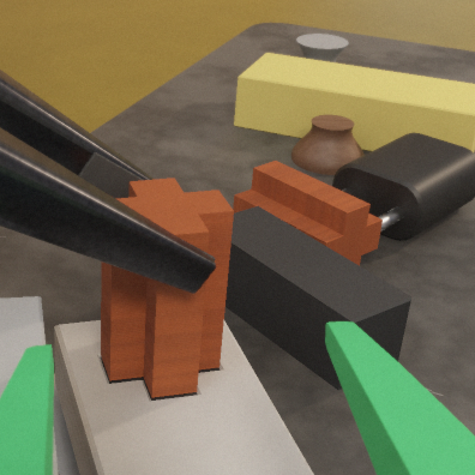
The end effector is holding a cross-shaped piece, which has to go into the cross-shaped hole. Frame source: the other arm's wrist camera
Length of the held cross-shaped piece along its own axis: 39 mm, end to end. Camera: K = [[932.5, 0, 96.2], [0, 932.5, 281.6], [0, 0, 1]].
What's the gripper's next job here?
It's lined up and straight, so guide it straight in.
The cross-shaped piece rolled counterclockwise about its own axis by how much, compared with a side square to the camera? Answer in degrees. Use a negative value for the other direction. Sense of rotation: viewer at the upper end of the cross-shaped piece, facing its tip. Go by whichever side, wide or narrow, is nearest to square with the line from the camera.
17
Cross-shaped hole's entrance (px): [159, 361]
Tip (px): [159, 360]
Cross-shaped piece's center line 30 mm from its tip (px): [165, 243]
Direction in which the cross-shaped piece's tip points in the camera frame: [-0.01, 0.85, 0.52]
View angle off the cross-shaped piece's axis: 54°
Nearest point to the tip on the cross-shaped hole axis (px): [159, 361]
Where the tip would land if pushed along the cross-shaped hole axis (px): [159, 361]
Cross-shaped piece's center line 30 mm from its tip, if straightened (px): [165, 243]
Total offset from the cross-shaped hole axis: 0.1 mm
